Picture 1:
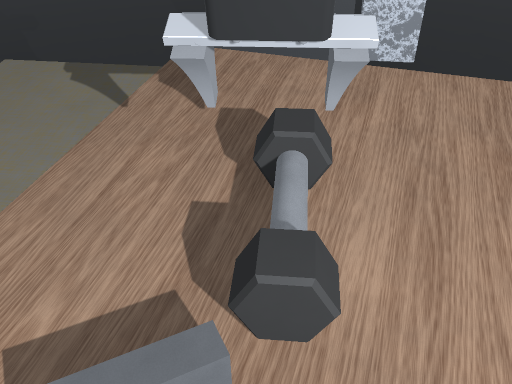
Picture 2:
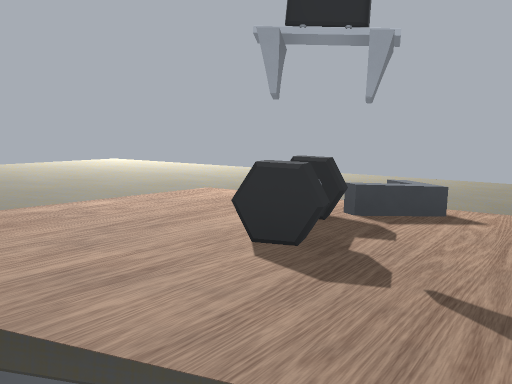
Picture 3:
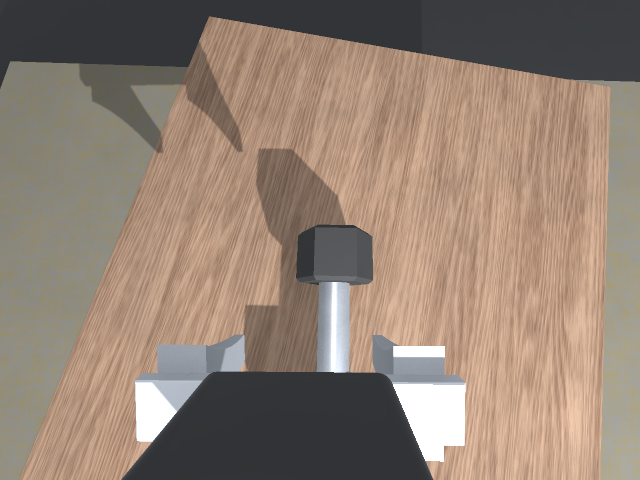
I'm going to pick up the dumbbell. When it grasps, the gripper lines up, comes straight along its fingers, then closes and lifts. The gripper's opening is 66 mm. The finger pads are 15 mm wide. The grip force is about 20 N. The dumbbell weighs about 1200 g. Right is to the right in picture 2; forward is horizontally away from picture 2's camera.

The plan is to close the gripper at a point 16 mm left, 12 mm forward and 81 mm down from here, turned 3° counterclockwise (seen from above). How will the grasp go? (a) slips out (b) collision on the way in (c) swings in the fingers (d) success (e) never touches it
d
